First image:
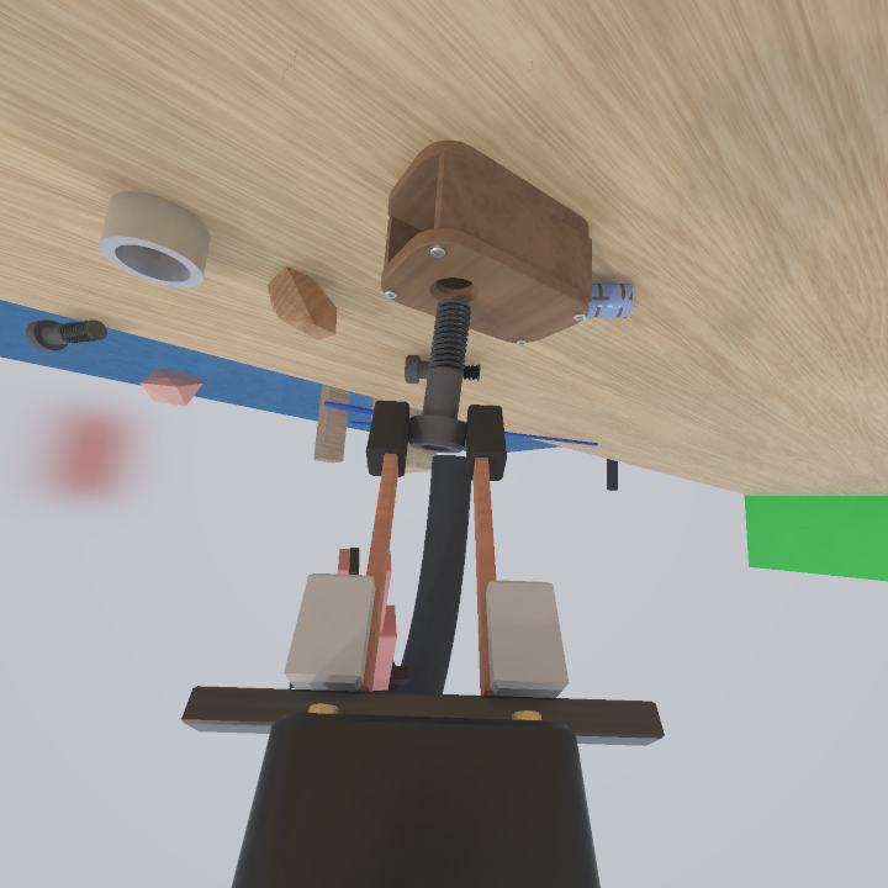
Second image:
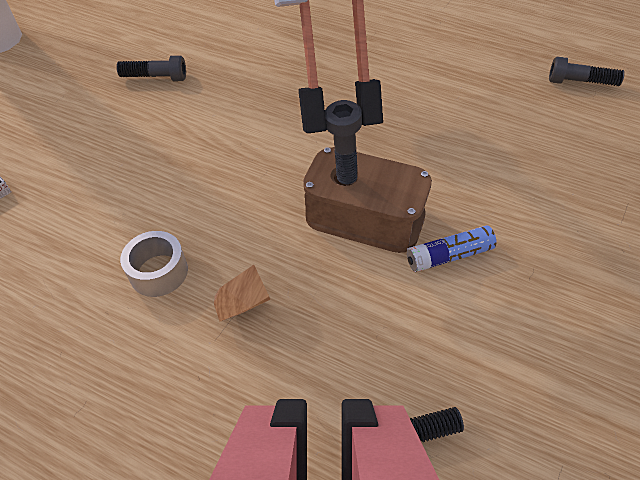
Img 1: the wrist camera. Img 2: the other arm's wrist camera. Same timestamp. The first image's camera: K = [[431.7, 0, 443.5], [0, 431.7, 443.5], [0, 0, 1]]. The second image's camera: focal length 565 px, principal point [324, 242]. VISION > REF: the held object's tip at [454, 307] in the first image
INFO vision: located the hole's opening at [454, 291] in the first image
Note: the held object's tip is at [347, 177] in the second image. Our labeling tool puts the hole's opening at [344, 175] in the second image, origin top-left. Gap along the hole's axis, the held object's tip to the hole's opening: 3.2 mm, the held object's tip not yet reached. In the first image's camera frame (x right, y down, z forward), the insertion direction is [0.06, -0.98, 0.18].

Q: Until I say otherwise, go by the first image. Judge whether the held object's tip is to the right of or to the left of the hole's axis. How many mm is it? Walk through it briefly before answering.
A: Tip at [454, 307], hole at [454, 291]
Gap along the axis ≈ 3.2 mm
Pushed straight in, it lands at [454, 298]
Its miss has a component of 1.1 px right
Scale that way ≈ 2.98 px/mm
Offset = 1.1 / 2.98 = 0.4 mm
Answer: Right, 0.4 mm
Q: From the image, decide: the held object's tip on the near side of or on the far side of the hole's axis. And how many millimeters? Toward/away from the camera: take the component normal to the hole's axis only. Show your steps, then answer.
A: The first image: tip at [454, 307], hole at [454, 291]
The second image: tip at [347, 177], hole at [344, 175]
Let g be the gap along the axis, d the offset away from the first image's camera, and s the offset to the right in the first image
s ≈ 0.4 mm
In the first image it looks 5.0 mm out along the axis: 0.87 g + 0.49 d = 5.0
In the second image it looks -0.9 mm out along the axis: 0.69 g - 0.7 d + 0.18 s = -0.9
Solving: g = 3.2 mm, d = 4.5 mm
Answer: Far side, 4.5 mm
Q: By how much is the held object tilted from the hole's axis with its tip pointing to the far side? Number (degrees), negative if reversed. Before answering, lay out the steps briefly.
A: Tip at [454, 307]
30 mm back along its center line: [443, 391]
If it were straight, that would be at [449, 392]
The difference has a component of 0.3 px to the far side
At about 0.9 px/mm, that's 0.3 / 0.9 = 0.3 mm
Its back end leans asin(0.3 / 30) = 1° that way, so its tip points to the near side
Answer: -1
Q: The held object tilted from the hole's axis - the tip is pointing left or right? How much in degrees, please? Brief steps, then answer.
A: Tip at [454, 307]
30 mm back along its center line: [443, 391]
If it were straight, that would be at [449, 392]
The difference has a component of 6.1 px left
At about 3.06 px/mm, that's 6.1 / 3.06 = 2.0 mm
Its back end leans asin(2.0 / 30) = 4° that way, so its tip points right
Answer: Right, 4°
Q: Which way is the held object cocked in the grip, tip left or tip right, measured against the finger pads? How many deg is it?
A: Right, 5°
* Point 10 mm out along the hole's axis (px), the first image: [452, 319]
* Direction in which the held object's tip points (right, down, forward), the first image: [0.13, -0.98, 0.16]
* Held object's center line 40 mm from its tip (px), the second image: [343, 124]
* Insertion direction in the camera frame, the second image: [0.02, 0.60, 0.80]
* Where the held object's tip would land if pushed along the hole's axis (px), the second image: [347, 180]
